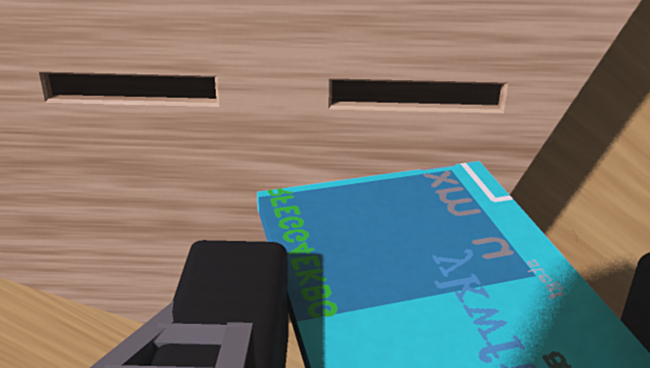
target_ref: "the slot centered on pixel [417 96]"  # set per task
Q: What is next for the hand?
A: Tilt the grasped memory card's tail end 16° to the left and 6° toward the viewer, pivoting on its leading end. Shift the grasped memory card 7 mm to the right and 7 mm away from the viewer. Then slide it straight in.
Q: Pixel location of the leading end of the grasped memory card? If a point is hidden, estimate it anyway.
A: (371, 183)
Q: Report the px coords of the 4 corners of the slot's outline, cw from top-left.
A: (331, 81), (505, 85), (501, 110), (331, 106)
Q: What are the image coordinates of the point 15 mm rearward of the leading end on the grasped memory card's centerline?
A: (429, 281)
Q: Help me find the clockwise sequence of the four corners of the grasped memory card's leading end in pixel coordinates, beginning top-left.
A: (256, 190), (478, 160), (475, 176), (257, 207)
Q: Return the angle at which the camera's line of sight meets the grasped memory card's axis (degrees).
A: 39°
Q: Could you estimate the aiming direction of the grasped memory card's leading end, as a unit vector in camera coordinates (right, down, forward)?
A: [-0.27, -0.48, 0.83]
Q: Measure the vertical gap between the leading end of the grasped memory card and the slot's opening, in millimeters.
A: 33 mm
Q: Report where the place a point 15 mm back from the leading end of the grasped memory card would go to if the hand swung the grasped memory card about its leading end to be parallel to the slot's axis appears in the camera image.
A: (379, 280)
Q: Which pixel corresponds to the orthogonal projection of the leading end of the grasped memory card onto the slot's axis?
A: (449, 223)
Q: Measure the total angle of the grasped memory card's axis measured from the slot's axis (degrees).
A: 17°
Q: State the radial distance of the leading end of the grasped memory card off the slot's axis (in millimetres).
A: 10 mm
